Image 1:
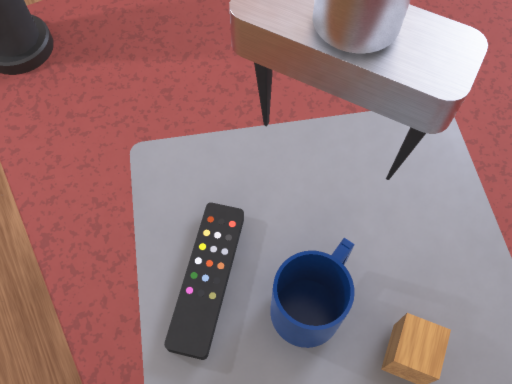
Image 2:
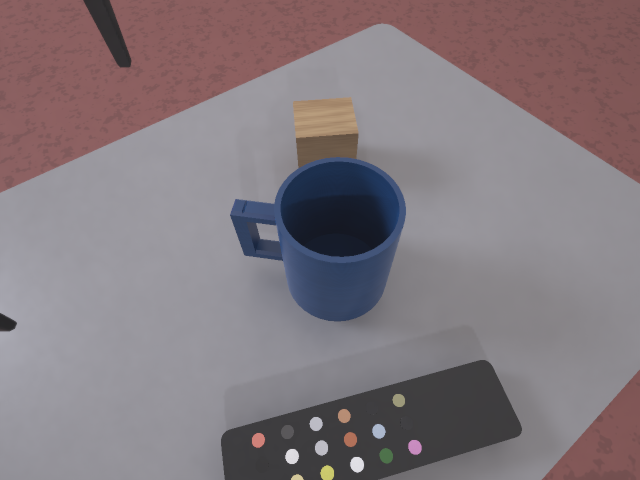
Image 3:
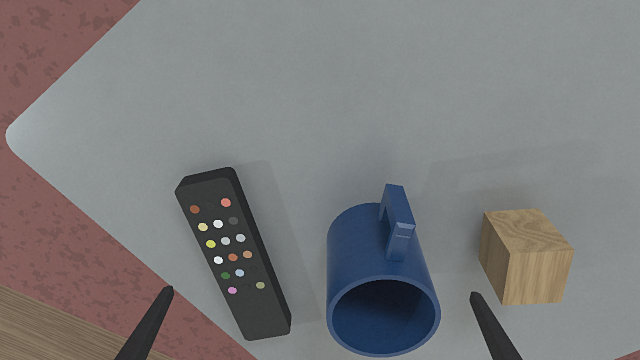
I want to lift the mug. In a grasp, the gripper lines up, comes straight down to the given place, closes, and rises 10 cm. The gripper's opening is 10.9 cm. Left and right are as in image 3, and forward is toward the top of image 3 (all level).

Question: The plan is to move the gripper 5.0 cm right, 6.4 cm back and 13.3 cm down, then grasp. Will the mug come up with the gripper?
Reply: Yes
